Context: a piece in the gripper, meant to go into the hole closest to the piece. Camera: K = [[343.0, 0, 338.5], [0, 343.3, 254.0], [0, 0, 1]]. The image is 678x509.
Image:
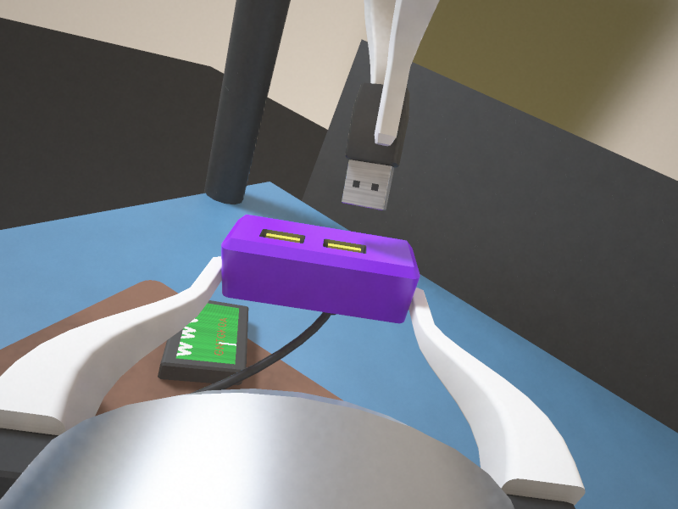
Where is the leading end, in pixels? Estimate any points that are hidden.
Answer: [363, 206]
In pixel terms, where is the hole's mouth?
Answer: [344, 246]
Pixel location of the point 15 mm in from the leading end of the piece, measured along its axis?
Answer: [373, 151]
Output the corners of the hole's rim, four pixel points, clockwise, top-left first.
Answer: [323, 238], [366, 245], [366, 254], [322, 246]
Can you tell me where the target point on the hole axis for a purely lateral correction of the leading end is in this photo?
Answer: [351, 210]
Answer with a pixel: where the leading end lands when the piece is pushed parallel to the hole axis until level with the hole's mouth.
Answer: [356, 240]
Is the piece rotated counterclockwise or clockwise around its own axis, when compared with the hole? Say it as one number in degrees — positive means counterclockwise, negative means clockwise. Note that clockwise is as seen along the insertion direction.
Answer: -19
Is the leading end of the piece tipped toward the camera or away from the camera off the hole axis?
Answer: toward
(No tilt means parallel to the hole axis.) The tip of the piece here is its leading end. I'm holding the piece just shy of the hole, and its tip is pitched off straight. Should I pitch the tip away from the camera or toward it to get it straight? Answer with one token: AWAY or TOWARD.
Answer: AWAY
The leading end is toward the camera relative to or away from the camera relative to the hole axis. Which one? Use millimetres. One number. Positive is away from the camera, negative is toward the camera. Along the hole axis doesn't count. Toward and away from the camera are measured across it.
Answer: +4.5
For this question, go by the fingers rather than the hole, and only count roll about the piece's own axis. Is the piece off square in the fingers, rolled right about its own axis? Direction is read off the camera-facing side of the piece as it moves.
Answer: no
